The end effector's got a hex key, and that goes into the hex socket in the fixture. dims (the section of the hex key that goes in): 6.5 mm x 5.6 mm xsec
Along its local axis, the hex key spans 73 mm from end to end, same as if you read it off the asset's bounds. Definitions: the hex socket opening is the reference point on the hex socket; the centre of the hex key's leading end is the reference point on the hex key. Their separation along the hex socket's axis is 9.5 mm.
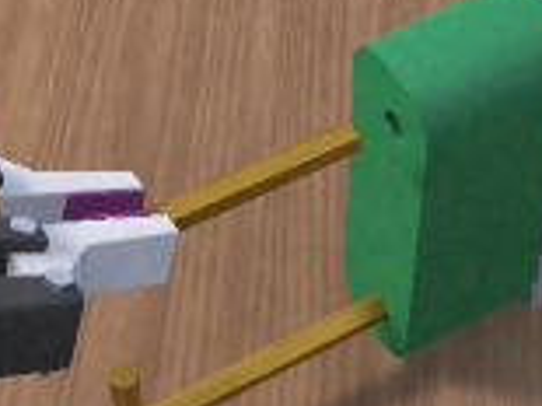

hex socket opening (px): (394, 126)
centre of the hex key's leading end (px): (354, 135)
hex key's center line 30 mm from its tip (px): (209, 200)
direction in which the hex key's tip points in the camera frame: [0.88, -0.41, 0.25]
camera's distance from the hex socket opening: 30.5 cm
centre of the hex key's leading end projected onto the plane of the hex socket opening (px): (397, 115)
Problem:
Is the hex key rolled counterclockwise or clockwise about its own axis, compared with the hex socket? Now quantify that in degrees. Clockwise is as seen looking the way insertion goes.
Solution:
Can't tell exactly from this view: somewhere between 17° clockwise and 30° counterclockwise. A closer look or another angle would help.
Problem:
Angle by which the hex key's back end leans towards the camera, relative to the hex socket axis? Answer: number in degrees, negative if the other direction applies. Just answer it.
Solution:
-1
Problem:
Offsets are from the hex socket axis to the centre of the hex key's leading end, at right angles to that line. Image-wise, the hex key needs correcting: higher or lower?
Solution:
Lower
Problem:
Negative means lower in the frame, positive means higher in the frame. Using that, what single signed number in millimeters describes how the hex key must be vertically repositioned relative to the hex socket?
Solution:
-1.7 mm
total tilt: 1°
